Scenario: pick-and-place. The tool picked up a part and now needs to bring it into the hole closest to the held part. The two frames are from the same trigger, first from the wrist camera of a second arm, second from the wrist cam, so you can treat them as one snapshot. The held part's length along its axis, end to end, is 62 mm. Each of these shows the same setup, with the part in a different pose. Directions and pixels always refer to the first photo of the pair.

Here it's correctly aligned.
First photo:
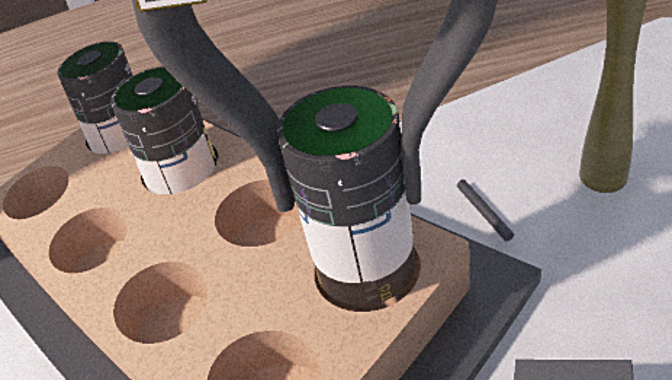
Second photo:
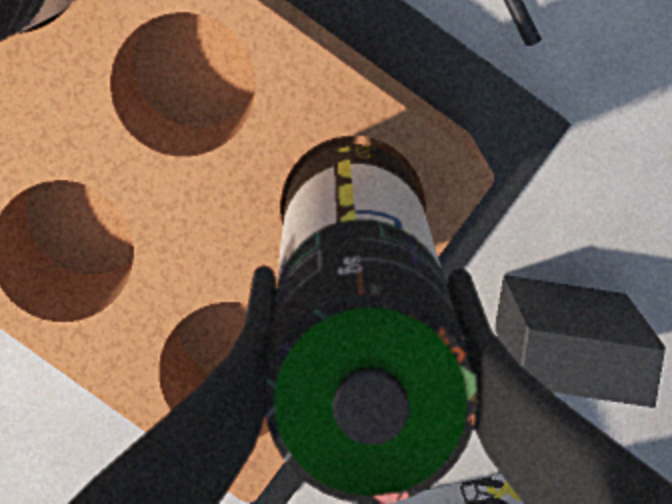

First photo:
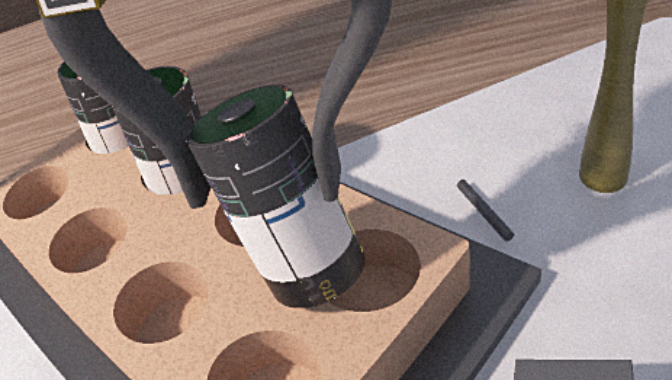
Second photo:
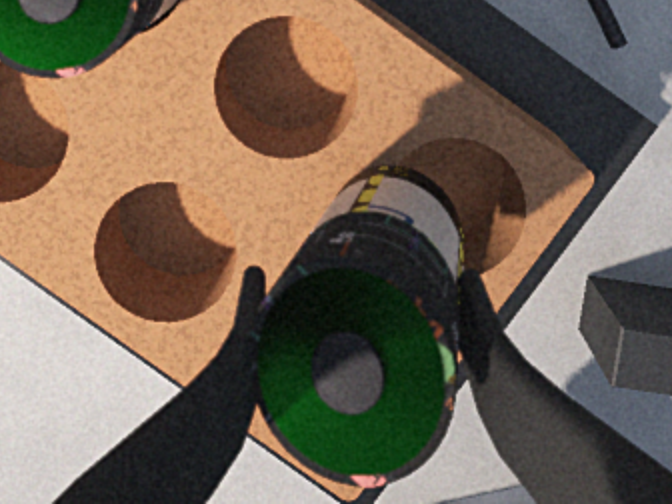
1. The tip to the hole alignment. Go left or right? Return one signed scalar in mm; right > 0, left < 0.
15.9

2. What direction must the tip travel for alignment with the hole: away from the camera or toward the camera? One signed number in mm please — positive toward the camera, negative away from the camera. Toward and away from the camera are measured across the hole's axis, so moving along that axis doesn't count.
-0.6
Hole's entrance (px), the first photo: [366, 268]

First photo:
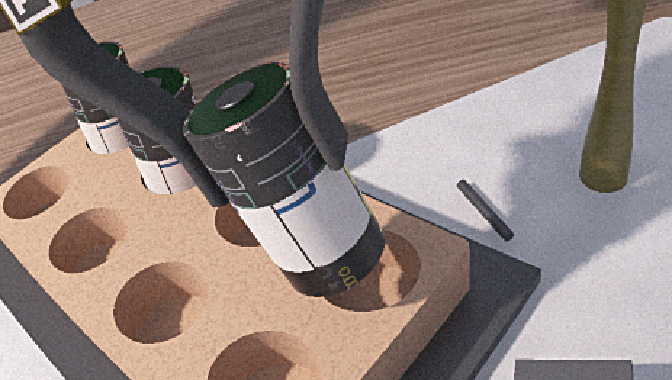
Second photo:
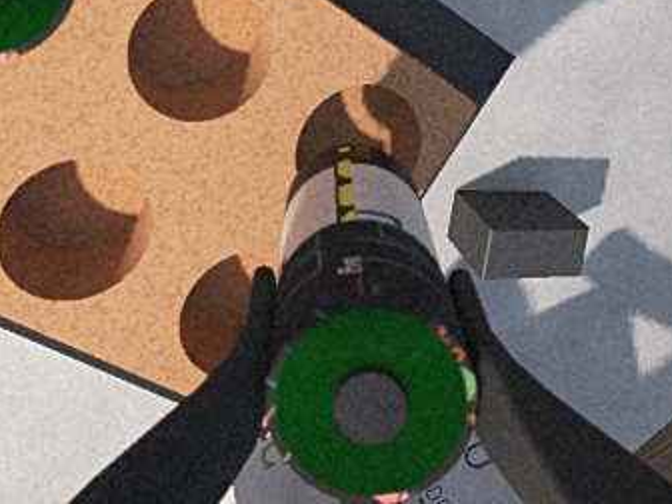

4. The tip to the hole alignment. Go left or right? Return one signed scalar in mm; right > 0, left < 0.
8.6

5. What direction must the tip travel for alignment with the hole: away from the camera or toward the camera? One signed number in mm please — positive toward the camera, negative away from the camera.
-5.6
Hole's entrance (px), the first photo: [366, 268]

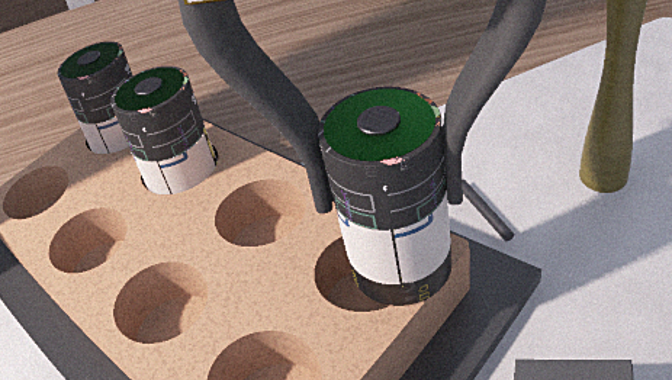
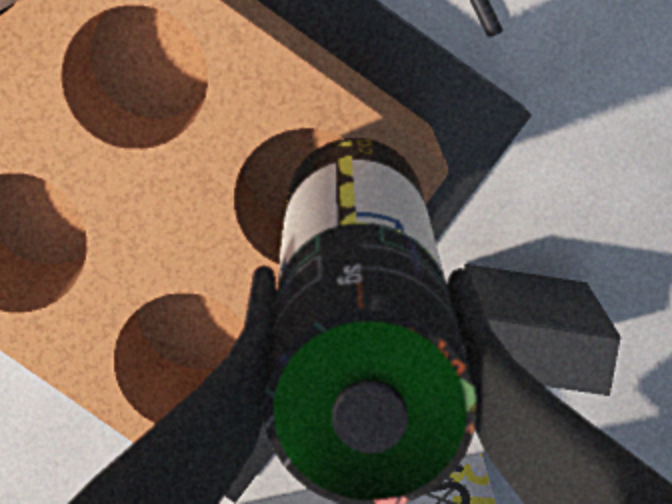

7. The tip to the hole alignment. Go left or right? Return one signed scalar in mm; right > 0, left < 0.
-11.7

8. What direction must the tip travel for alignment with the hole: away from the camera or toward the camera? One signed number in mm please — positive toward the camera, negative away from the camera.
-1.9
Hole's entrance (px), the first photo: [366, 268]

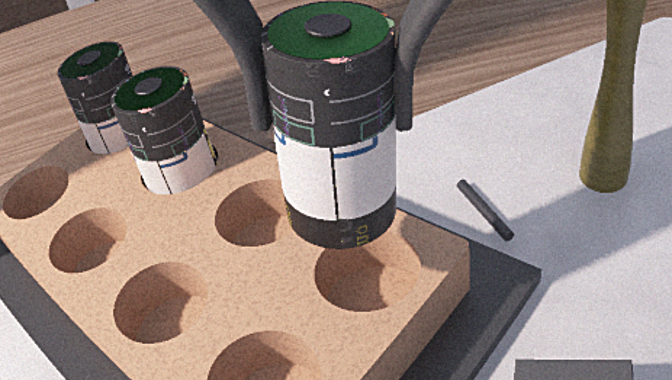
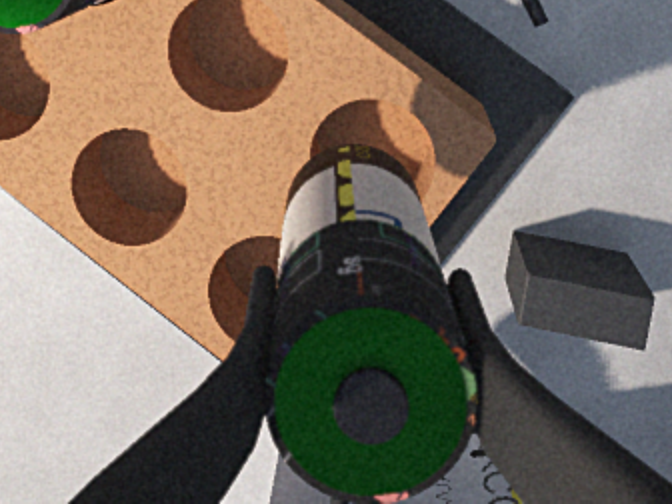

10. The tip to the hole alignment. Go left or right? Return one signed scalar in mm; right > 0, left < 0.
3.9
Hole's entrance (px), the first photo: [366, 268]
